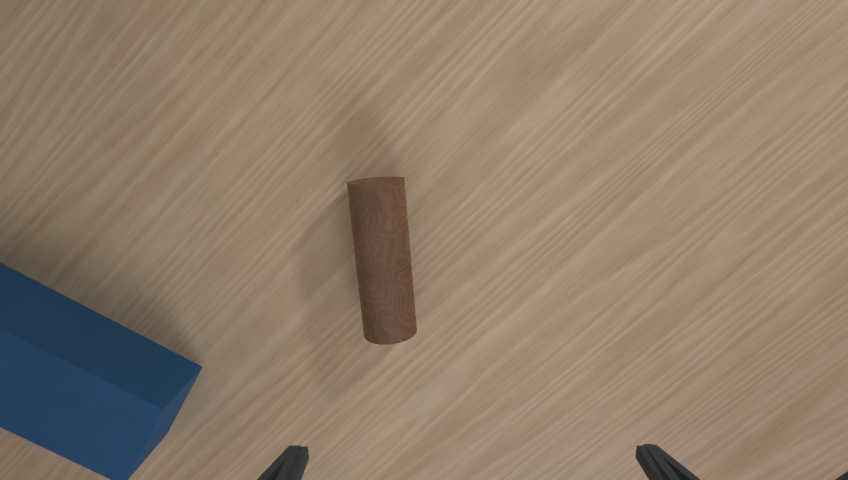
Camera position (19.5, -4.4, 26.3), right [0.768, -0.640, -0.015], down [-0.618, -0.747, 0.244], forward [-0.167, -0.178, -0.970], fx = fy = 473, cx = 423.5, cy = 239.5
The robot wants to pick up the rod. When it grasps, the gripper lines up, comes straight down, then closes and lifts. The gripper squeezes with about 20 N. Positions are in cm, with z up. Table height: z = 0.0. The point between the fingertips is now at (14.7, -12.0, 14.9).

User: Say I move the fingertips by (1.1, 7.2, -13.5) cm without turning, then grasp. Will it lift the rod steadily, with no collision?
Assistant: No

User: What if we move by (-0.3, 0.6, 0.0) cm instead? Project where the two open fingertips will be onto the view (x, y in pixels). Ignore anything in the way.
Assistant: (286, 441) and (614, 440)

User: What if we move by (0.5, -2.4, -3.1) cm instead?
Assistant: (389, 429) and (650, 428)
